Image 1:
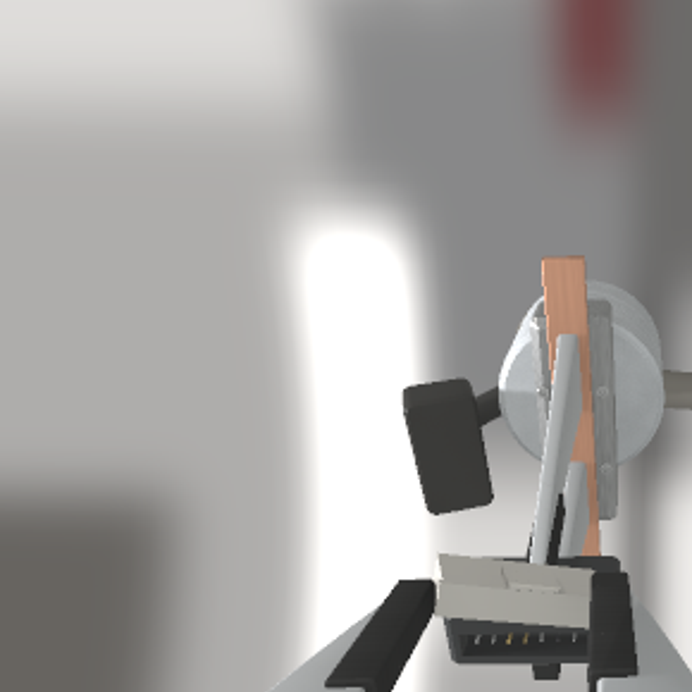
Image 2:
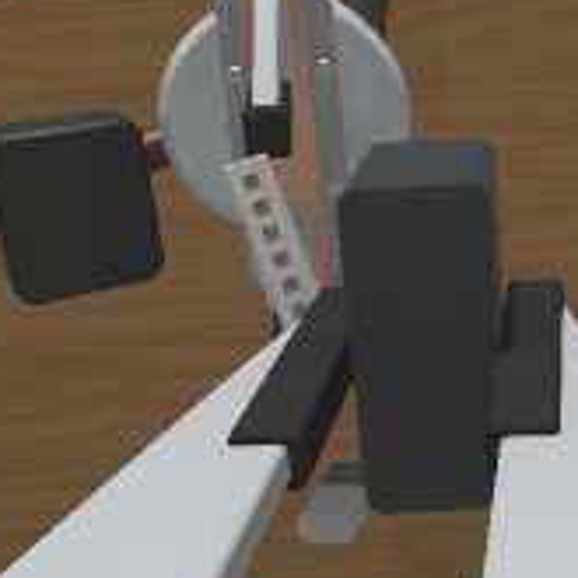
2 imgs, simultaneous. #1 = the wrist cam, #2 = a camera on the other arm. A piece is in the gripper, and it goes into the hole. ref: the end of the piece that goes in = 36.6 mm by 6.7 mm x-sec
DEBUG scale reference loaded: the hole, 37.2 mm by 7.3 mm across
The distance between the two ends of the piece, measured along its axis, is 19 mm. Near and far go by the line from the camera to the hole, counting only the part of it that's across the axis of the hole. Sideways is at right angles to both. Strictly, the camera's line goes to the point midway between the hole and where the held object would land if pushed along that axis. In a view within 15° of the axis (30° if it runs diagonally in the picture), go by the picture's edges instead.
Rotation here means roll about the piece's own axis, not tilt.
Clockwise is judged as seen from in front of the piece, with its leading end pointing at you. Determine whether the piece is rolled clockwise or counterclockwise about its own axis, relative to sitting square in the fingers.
counterclockwise

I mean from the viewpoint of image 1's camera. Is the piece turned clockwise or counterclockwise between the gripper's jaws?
clockwise

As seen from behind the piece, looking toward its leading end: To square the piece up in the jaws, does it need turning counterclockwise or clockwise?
counterclockwise

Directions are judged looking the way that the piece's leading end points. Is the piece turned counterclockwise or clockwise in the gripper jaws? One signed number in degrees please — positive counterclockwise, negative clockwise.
-15
